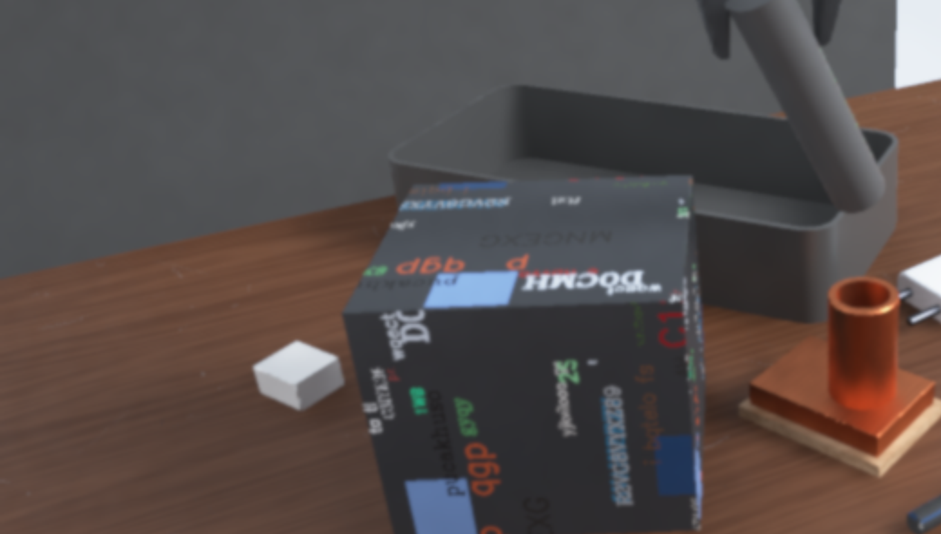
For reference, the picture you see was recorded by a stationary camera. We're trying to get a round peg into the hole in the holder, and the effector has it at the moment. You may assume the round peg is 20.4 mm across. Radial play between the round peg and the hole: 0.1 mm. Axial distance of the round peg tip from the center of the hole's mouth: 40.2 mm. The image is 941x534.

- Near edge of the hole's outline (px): [863, 308]
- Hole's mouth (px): [863, 294]
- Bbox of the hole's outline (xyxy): [835, 280, 890, 308]
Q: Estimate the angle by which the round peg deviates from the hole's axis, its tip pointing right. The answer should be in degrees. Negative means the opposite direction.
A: 20
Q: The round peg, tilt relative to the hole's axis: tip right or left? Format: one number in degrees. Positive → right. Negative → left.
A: 20
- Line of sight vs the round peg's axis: 46 degrees
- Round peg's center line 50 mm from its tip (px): [809, 95]
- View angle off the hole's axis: 59 degrees
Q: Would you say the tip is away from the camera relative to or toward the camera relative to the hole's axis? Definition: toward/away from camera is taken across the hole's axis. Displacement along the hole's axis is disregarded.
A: Away
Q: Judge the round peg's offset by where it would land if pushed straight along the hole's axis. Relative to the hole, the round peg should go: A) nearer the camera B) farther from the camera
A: A
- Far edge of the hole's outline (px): [863, 280]
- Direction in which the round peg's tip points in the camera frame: [0.38, 0.61, 0.69]
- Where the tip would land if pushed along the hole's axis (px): [857, 287]
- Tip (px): [858, 191]
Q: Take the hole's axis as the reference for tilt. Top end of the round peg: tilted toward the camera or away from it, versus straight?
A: Toward
